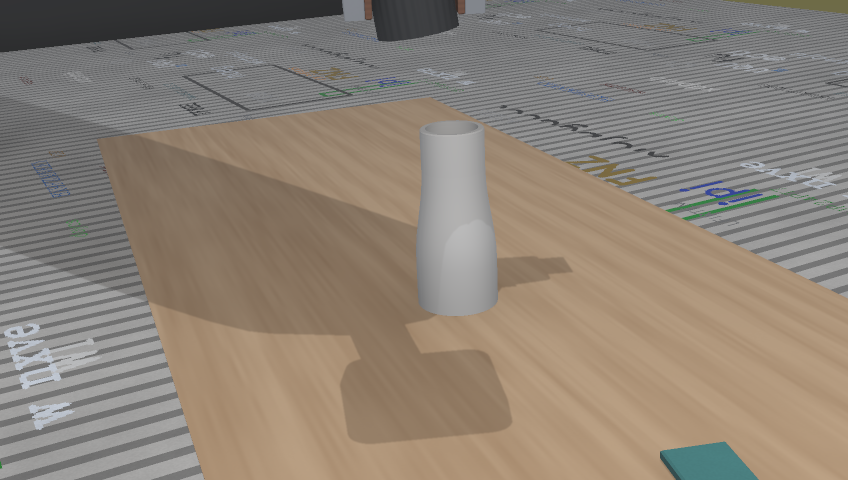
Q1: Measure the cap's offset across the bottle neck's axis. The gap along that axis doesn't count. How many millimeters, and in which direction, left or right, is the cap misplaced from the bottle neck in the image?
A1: 10 mm, left
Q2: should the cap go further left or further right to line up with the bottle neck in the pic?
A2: further right
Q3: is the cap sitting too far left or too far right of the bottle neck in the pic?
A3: too far left
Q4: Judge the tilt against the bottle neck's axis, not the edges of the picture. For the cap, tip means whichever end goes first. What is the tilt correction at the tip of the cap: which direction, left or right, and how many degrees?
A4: Left, 8°
